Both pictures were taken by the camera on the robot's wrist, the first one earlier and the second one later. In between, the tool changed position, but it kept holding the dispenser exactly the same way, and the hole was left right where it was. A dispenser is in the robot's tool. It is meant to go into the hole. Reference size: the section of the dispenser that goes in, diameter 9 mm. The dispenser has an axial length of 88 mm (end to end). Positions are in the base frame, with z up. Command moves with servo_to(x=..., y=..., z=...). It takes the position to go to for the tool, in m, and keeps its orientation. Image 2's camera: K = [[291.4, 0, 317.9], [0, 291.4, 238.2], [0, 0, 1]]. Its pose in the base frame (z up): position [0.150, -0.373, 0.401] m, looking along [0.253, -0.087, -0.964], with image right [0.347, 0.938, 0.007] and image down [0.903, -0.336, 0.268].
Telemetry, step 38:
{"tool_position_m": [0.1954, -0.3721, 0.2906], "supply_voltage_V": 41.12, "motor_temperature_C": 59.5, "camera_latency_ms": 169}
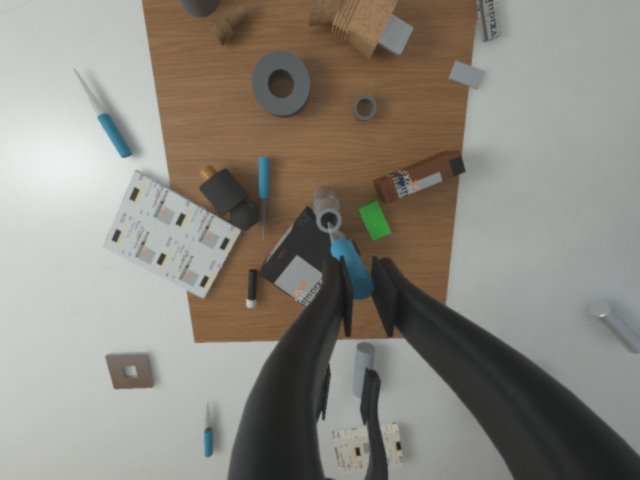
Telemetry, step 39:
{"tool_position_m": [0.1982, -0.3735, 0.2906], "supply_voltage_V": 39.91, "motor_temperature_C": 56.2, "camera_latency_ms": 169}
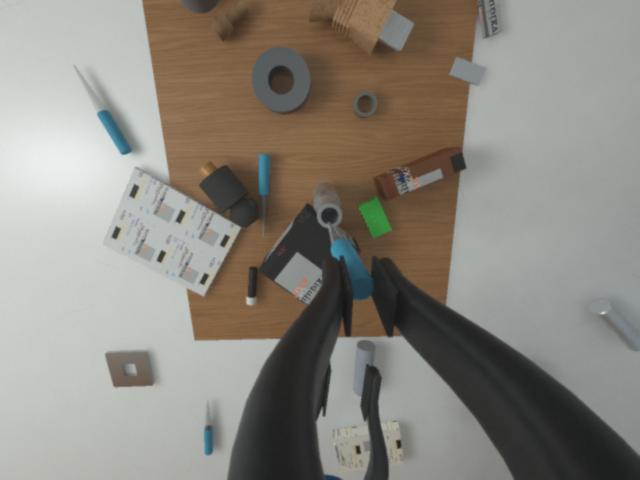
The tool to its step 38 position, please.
servo_to(x=0.1954, y=-0.3721, z=0.2906)

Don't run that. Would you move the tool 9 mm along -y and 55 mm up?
servo_to(x=0.1982, y=-0.3825, z=0.3456)
